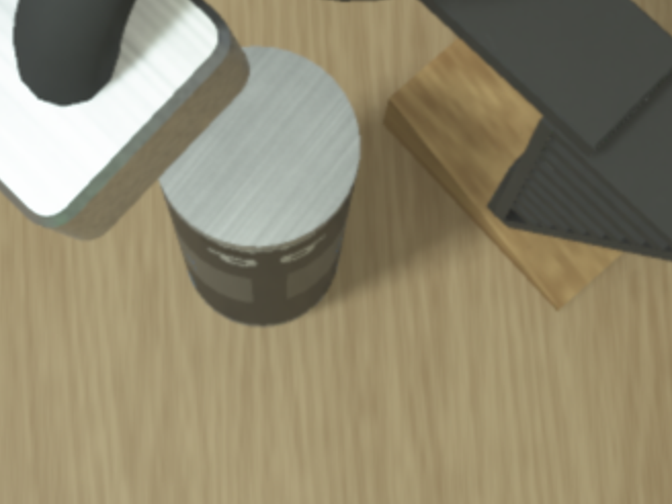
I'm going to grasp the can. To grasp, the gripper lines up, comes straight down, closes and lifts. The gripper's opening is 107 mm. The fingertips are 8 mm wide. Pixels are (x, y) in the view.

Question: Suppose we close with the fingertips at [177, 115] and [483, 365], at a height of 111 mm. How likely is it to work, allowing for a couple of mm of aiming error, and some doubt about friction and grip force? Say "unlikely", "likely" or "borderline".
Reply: borderline
